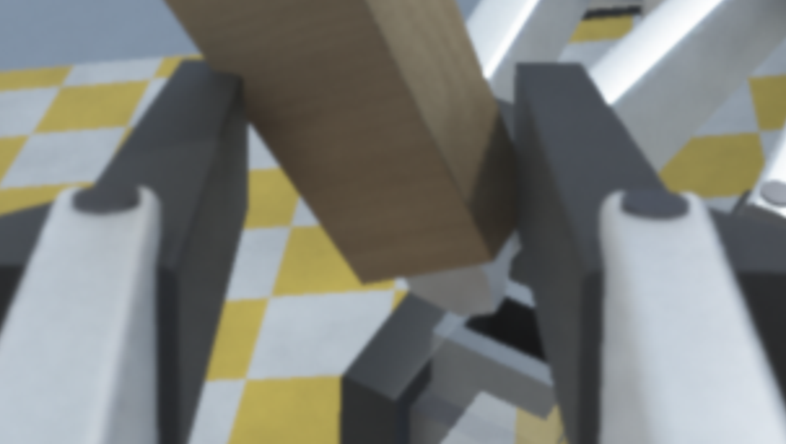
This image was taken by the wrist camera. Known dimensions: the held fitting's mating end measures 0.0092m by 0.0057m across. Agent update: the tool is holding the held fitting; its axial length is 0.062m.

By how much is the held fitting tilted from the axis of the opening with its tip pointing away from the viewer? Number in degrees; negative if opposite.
-14
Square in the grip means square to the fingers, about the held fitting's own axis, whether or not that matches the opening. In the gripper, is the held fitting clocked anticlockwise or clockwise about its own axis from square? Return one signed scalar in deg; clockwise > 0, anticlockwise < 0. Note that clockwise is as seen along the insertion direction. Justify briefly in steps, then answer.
Across its tip, its midline runs from (465, 309) to (499, 303)
Square in the fingers, that would run from (463, 315) to (501, 297)
So it's rolled about 31° clockwise
=> 31
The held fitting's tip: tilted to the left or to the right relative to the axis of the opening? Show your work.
Tip at (482, 306)
30 mm back along its center line: (337, 38)
If it were straight, that would be at (495, 48)
The difference has a component of 163.9 px to the left
At about 11.17 px/mm, that's 163.9 / 11.17 = 14.7 mm
Its rear end leans asin(14.7 / 30) = 29° that way, so its tip points to the right
=> right
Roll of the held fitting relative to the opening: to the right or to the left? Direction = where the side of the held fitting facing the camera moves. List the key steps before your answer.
Across its tip, its midline runs from (465, 309) to (499, 303)
Matched to the opening, that would run from (466, 307) to (499, 304)
So it's rolled about 5° to the right
=> right
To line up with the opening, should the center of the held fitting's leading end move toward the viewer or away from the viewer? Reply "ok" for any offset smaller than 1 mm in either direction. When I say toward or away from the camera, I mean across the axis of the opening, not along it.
away
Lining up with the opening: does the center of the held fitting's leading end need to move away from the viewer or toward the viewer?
away
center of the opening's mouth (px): (519, 326)
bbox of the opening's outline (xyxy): [461, 288, 577, 366]
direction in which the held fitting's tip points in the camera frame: [0.46, 0.87, 0.17]
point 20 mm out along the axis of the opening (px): (530, 165)
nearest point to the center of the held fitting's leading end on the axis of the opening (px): (521, 297)
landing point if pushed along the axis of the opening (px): (481, 335)
